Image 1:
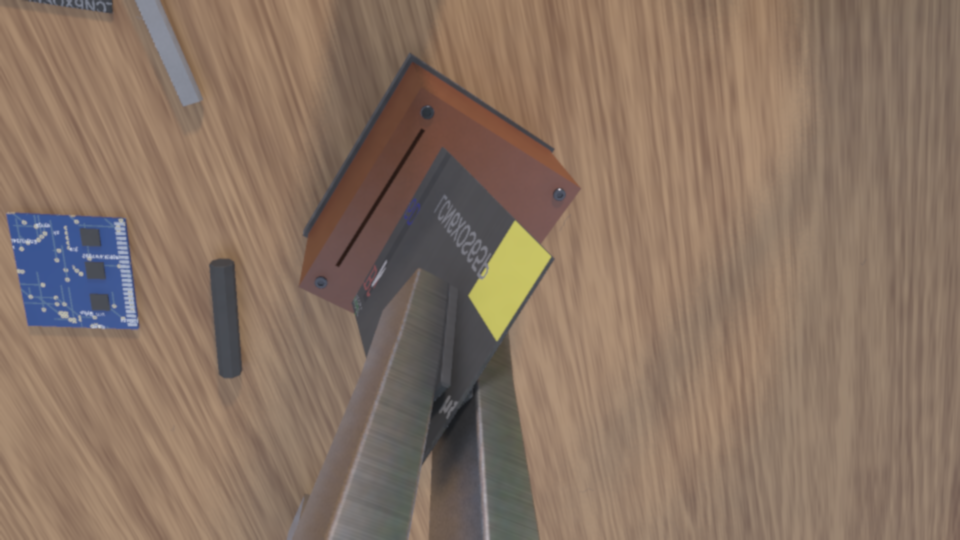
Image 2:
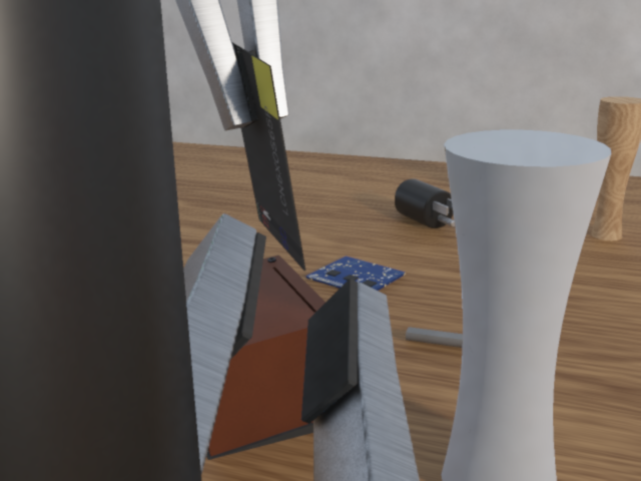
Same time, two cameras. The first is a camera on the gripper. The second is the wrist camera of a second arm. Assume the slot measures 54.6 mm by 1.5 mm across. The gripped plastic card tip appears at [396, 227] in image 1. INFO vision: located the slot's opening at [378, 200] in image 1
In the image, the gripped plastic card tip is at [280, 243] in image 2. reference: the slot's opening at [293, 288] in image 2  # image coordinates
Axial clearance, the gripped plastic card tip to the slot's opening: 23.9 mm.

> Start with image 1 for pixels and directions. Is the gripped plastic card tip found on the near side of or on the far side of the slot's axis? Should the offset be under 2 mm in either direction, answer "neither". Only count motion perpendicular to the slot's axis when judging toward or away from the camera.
neither
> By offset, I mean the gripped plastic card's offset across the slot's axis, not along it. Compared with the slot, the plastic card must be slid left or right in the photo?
Left
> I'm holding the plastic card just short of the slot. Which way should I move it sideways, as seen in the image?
Left.
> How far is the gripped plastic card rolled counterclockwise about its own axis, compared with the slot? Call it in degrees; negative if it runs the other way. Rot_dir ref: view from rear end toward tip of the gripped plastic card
+1
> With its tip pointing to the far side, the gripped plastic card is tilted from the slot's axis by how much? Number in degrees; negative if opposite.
+2
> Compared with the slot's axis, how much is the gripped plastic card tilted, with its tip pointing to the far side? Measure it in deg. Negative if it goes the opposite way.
+2
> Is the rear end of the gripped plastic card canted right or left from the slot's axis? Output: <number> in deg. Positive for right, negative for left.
+8
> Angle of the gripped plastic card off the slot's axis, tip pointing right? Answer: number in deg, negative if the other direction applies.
-8
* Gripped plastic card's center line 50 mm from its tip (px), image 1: [433, 298]
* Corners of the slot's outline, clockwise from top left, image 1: [419, 130], [423, 132], [340, 265], [336, 263]
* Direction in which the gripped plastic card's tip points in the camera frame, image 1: [-0.27, -0.38, 0.88]
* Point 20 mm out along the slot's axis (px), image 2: [288, 247]
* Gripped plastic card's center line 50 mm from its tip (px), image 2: [261, 137]
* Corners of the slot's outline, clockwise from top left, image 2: [272, 268], [275, 267], [316, 310], [313, 311]
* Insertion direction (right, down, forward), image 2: [0.09, 0.92, 0.37]
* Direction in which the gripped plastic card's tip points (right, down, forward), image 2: [0.13, 0.86, 0.49]
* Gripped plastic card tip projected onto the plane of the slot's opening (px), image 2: [287, 292]
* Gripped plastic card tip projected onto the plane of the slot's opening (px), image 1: [393, 199]
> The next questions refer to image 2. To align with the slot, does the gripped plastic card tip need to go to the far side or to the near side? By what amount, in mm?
Far side, 3.9 mm
